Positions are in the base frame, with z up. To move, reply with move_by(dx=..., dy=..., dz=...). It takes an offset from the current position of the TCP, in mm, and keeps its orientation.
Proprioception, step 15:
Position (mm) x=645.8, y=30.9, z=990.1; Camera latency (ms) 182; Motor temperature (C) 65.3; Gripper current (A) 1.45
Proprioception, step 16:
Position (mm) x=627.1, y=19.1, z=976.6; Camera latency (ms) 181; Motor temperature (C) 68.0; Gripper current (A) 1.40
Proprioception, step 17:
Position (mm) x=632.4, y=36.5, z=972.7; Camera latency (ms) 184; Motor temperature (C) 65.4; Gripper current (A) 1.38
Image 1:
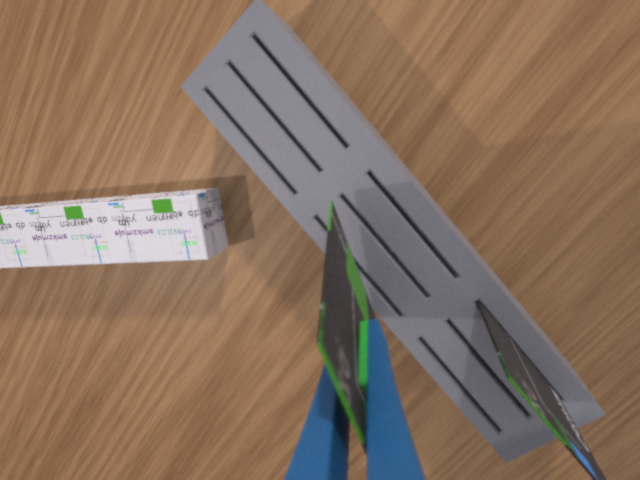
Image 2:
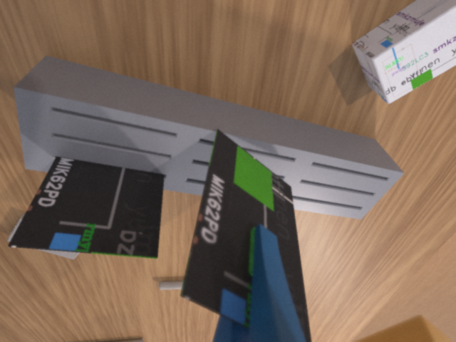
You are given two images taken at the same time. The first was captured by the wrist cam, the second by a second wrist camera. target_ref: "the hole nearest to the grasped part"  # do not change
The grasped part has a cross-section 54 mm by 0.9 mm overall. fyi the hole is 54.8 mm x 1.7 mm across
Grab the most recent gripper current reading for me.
1.38 A
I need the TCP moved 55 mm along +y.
move_by(dx=0.0, dy=55.0, dz=0.0)
